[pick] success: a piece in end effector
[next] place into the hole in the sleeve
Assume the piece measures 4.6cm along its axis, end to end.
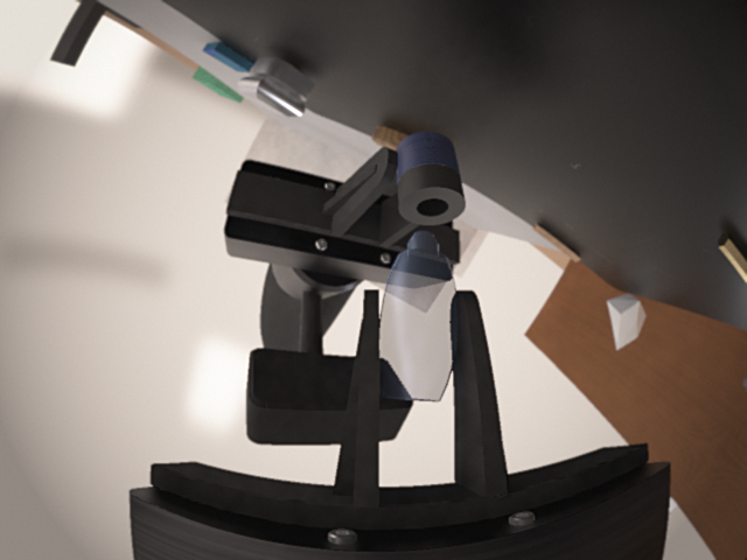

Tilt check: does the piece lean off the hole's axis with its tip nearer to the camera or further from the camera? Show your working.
Tip at (423,235)
30 mm back along its center line: (417,337)
If it were straight, that would be at (429,338)
The difference has a component of 0.5 px nearer to the camera
At about 0.58 px/mm, that's 0.5 / 0.58 = 0.9 mm
Its back end leans asin(0.9 / 30) = 2° that way, so its tip points further from the camera
Answer: further
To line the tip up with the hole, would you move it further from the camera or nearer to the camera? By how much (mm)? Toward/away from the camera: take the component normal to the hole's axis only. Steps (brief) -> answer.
Tip at (423,235), hole at (432,208)
Gap along the axis ≈ 9.0 mm
Pushed straight in, it lands at (421,210)
Its miss has a component of 1.7 px further from the camera
Scale that way ≈ 1.79 px/mm
Offset = 1.7 / 1.79 = 0.9 mm
Answer: nearer, 0.9 mm
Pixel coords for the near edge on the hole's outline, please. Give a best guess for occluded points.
(431,198)
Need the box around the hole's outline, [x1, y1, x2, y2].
[416, 198, 448, 216]
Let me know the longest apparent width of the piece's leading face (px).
20 px
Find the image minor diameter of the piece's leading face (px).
10 px
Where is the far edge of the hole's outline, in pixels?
(433,216)
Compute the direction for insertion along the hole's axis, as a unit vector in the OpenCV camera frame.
[0.01, -0.94, 0.34]
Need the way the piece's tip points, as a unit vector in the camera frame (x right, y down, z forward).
[0.11, -0.93, 0.35]
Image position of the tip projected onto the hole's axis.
(435,233)
